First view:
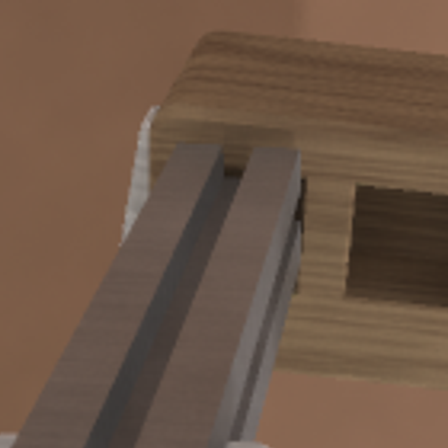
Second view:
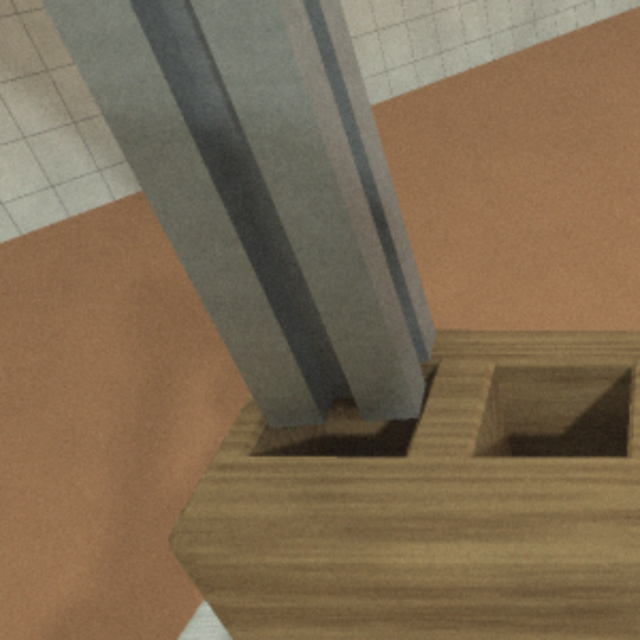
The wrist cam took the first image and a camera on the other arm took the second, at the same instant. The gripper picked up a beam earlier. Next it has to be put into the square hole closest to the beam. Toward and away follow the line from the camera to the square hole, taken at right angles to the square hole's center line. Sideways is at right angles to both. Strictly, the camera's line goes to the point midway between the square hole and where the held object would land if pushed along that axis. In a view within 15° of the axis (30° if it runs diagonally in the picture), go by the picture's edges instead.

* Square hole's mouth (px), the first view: (238, 231)
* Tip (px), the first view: (240, 203)
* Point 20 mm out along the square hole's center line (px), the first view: (221, 282)
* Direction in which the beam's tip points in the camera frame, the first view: [0.08, -0.57, 0.82]
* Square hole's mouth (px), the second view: (347, 404)
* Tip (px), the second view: (358, 377)
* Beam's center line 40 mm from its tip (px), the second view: (239, 80)
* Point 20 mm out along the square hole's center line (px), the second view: (299, 275)
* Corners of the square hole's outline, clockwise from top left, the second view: (297, 360), (435, 361), (404, 453), (246, 453)
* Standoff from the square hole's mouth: 0.7 mm
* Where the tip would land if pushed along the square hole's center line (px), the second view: (359, 380)
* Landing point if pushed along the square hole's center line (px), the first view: (241, 201)

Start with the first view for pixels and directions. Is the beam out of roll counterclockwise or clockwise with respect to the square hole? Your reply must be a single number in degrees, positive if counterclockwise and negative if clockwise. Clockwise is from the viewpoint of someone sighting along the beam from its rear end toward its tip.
4

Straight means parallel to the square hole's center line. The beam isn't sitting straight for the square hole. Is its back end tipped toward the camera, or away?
Away

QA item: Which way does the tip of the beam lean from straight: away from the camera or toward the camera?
The tip leans 2° toward the camera.

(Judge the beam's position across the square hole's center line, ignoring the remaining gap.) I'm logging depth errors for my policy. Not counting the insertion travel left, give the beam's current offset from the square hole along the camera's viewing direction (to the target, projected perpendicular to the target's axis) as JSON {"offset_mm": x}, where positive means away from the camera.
{"offset_mm": -5.2}

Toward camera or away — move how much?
5.2 mm away from the camera.

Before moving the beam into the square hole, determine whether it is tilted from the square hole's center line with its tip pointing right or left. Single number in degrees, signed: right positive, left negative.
1

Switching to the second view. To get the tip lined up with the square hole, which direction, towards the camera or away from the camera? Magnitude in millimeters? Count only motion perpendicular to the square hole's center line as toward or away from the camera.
Towards, 4.7 mm

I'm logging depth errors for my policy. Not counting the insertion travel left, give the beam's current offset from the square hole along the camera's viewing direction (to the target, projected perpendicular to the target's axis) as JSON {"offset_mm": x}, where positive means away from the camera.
{"offset_mm": 4.7}
